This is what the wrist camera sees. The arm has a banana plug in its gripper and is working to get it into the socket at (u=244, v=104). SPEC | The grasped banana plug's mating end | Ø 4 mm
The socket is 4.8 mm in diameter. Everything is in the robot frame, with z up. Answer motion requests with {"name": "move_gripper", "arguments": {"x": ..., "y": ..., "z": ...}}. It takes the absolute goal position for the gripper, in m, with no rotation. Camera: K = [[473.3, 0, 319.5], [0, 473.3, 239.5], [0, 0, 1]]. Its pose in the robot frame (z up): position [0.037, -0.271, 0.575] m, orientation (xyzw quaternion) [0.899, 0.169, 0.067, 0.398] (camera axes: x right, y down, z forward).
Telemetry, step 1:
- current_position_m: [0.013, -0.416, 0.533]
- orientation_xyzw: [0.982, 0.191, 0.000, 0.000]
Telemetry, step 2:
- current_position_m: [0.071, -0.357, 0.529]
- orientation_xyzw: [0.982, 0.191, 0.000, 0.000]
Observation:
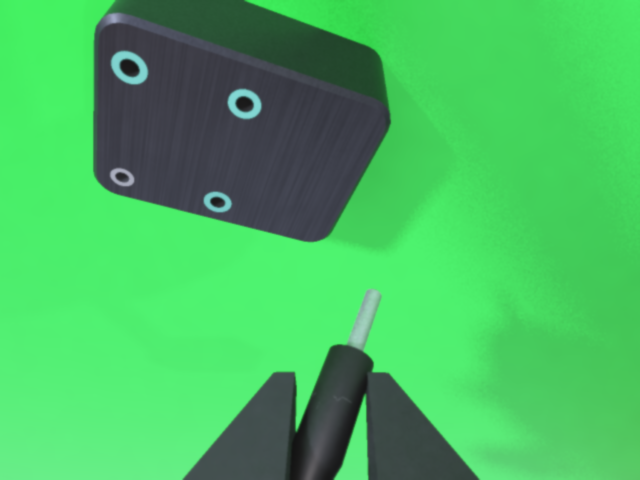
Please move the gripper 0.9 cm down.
{"name": "move_gripper", "arguments": {"x": 0.071, "y": -0.357, "z": 0.520}}
